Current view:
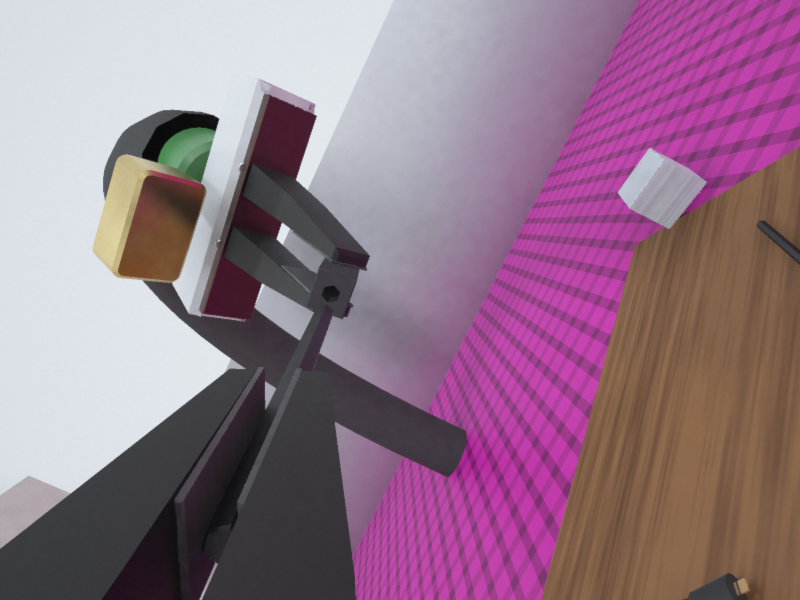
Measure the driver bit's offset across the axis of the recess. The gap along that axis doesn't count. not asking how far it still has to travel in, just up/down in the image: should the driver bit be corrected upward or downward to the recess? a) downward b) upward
b

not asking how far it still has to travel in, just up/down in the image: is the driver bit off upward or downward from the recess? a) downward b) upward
a
